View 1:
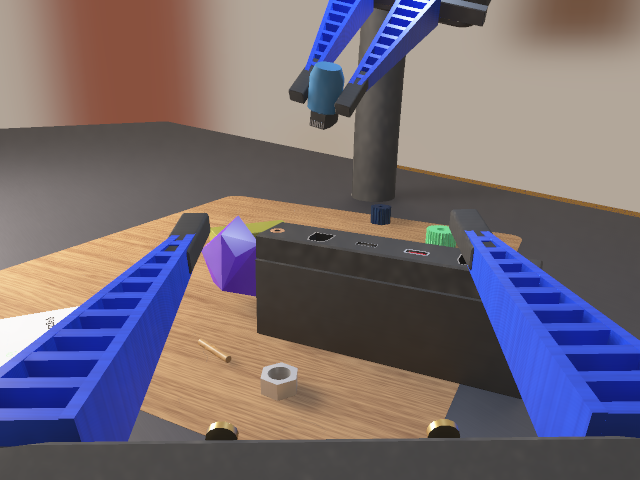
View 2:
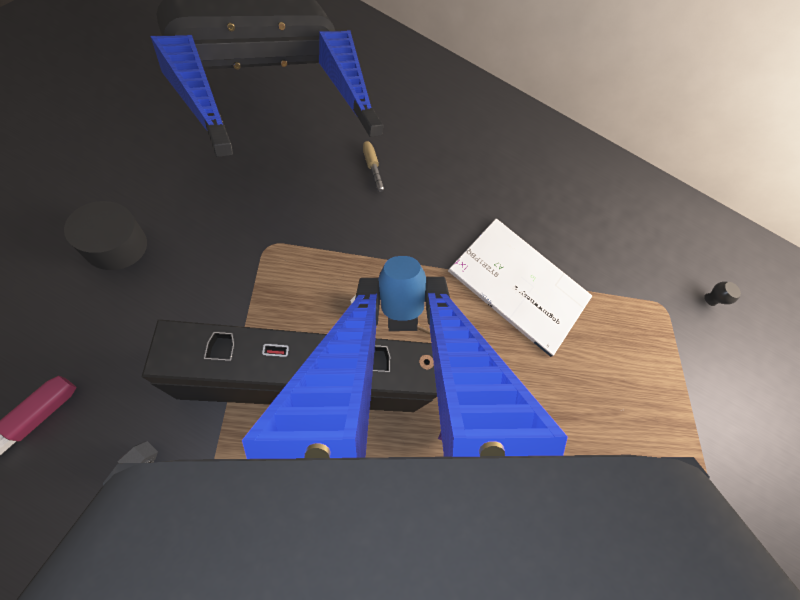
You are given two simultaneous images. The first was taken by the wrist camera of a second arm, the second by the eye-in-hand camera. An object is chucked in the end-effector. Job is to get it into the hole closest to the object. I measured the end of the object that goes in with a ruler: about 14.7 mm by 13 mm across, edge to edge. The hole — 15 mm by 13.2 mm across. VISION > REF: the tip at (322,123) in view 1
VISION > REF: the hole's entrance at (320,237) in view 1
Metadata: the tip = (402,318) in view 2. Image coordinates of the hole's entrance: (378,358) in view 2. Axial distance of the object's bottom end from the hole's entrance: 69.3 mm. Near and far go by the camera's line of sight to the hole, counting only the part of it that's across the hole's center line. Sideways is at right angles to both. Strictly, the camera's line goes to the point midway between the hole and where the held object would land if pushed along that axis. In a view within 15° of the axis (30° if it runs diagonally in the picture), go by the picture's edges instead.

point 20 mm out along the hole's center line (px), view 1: (320,206)
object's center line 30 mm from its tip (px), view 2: (402,273)
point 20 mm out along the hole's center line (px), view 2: (384,349)
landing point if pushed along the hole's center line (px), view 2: (378,358)
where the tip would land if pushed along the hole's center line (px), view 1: (320,237)

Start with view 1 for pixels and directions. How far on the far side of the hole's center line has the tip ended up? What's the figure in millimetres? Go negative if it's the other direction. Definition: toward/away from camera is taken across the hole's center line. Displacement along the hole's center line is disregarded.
0.0

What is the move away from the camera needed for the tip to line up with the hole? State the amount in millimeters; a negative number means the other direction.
0.0

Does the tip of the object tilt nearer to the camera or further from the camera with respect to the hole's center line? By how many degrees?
further, 19.7°

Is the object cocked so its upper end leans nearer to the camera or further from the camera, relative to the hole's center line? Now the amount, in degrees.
nearer, 19.7°

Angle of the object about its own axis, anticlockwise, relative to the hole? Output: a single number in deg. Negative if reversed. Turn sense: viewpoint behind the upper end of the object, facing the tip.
0.0

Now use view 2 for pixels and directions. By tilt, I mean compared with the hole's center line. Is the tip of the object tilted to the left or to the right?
The tip is tilted to the right.

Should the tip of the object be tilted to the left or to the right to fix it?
The tip should be tilted to the left.
